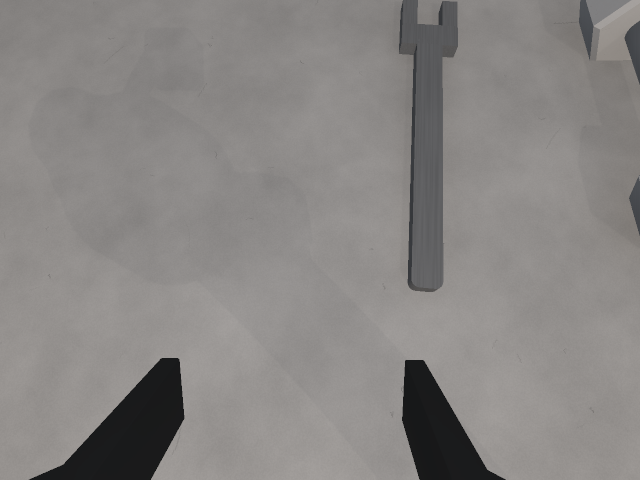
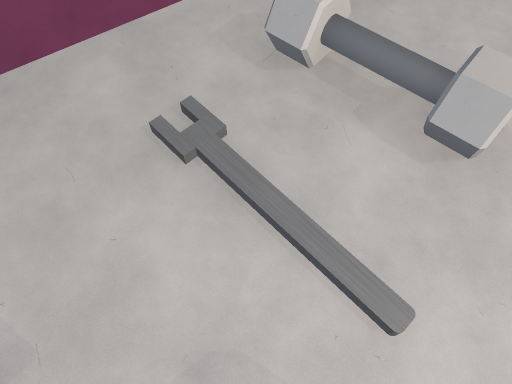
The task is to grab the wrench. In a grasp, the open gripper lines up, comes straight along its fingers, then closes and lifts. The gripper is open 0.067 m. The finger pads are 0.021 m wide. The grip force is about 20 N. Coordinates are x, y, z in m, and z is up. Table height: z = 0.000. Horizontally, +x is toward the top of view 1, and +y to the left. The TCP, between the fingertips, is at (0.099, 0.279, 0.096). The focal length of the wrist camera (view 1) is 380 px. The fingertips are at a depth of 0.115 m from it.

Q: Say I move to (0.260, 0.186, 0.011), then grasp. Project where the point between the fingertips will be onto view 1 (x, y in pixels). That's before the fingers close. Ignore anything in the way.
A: (453, 113)

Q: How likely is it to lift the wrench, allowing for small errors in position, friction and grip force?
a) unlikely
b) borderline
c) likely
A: c
